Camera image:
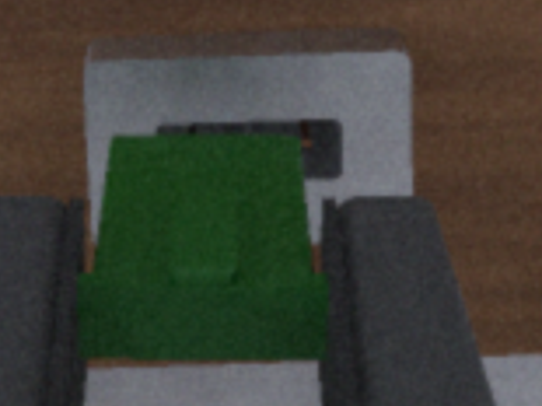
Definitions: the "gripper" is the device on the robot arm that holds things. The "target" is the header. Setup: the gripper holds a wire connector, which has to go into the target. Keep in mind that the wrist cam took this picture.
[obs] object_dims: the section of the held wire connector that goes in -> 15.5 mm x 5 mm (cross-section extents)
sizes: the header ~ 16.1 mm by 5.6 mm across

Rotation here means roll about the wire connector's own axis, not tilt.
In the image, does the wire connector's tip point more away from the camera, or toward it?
away
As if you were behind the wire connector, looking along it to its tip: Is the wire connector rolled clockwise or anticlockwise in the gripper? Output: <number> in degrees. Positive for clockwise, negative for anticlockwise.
0
